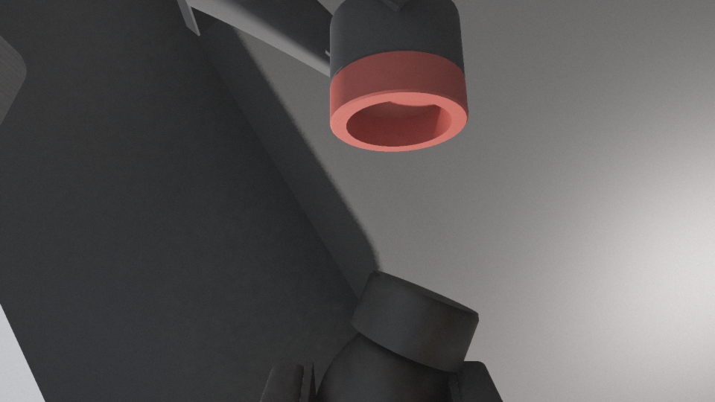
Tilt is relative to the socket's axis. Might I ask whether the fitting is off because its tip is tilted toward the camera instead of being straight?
Yes
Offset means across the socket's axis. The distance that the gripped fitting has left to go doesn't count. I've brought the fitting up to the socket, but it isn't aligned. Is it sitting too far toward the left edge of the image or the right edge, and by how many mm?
The right edge, 3.5 mm
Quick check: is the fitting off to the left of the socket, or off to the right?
It's off to the right.
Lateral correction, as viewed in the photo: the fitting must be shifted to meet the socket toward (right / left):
Left
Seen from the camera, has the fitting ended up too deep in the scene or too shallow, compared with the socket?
Too shallow
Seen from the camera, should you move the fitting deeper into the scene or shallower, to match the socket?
Deeper
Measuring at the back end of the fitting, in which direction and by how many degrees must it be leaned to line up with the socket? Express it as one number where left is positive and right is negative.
-24°
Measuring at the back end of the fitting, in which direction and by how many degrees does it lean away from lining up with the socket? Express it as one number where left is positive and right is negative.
+24°
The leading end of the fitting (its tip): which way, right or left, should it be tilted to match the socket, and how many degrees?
Left, 24°
